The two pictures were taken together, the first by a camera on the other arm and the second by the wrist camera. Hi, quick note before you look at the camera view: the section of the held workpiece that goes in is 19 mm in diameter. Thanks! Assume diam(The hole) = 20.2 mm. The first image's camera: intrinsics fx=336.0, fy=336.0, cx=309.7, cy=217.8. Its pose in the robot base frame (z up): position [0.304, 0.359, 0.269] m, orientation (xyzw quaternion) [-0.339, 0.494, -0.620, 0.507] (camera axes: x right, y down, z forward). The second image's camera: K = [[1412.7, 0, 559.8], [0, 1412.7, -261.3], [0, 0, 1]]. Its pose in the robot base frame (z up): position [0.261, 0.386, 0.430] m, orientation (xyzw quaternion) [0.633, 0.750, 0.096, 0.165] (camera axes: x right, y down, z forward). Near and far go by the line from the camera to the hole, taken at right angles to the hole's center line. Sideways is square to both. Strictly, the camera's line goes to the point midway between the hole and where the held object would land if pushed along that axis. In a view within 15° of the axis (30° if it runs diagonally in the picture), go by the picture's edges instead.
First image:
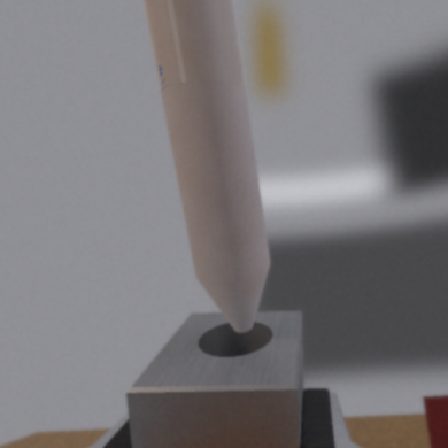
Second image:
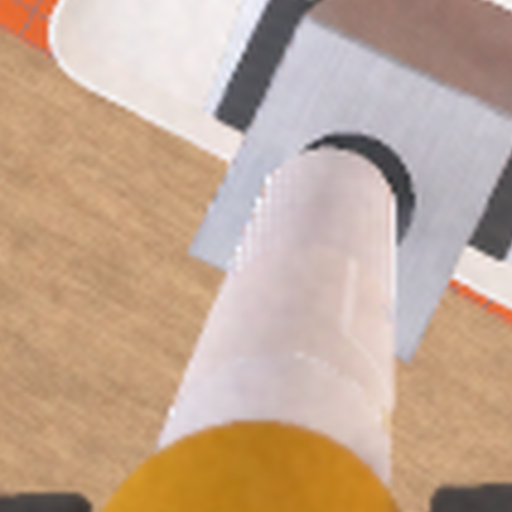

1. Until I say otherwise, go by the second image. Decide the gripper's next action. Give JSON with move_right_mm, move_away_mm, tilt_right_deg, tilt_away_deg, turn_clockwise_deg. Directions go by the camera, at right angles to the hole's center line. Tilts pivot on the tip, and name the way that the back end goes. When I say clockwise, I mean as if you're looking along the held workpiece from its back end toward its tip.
{"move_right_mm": 2.8, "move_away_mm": 1.7, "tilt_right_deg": -5, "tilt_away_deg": 3, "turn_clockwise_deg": 0}
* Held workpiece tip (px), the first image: (243, 327)
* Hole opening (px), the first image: (236, 337)
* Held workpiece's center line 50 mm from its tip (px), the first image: (212, 139)
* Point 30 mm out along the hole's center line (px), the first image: (230, 230)
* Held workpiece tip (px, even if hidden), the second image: (332, 187)
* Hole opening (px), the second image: (346, 201)
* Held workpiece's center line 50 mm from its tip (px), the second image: (308, 302)
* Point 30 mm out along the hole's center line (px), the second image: (311, 265)
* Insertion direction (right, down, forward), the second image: [0.00, 0.06, 1.00]
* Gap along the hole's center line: 4 mm
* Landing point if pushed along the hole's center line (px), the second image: (336, 181)
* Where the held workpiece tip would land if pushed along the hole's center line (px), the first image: (244, 340)
